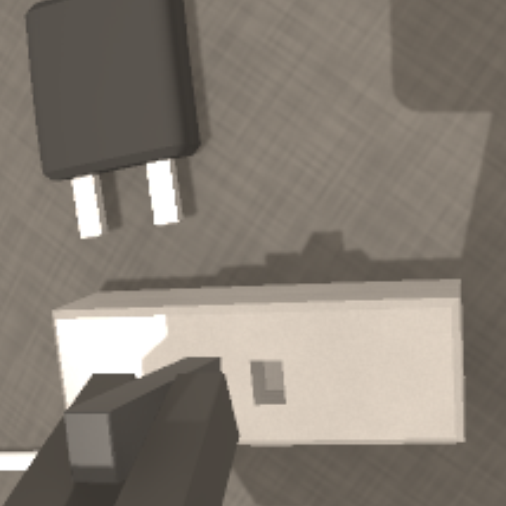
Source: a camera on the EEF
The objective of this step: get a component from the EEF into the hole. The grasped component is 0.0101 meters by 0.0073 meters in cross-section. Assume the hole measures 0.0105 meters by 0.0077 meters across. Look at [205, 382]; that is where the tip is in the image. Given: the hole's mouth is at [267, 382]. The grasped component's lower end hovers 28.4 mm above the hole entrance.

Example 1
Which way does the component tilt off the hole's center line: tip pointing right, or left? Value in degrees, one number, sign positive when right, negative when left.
0

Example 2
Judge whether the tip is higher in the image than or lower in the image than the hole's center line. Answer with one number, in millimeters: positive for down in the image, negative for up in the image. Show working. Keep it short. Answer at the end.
Tip at [205, 382], hole at [267, 382]
Gap along the axis ≈ 28.4 mm
Pushed straight in, it lands at [244, 348]
Its miss has a component of 34.4 px up in the image
Scale that way ≈ 4.24 px/mm
Offset = 34.4 / 4.24 = 8.1 mm
Answer: -8.1

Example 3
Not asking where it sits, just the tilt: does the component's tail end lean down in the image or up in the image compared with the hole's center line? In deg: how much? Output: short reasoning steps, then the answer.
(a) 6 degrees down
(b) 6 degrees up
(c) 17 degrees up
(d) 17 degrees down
Tip at [205, 382]
50 mm back along its center line: [89, 448]
If it were straight, that would be at [95, 482]
The difference has a component of 33.9 px up in the image
At about 6.86 px/mm, that's 33.9 / 6.86 = 4.9 mm
Its tail end leans asin(4.9 / 50) = 6° that way, so its tip points down in the image
Answer: b
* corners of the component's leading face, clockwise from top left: [186, 357], [221, 356], [225, 408], [190, 408]
